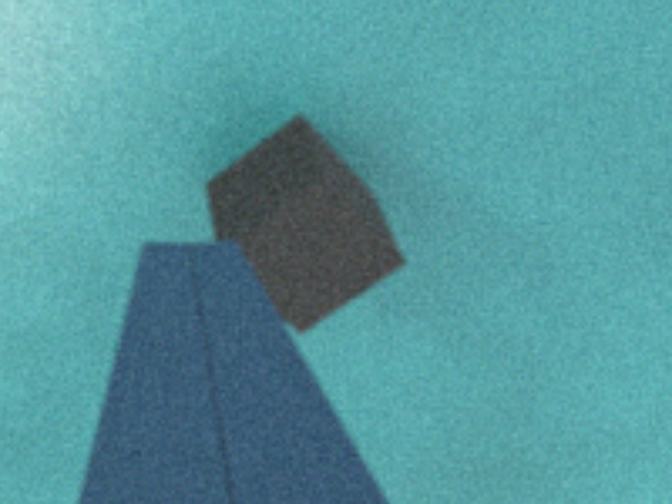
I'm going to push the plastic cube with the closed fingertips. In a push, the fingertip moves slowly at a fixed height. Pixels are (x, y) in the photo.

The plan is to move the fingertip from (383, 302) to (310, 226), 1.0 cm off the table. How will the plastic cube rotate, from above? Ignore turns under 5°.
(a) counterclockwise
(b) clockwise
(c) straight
c
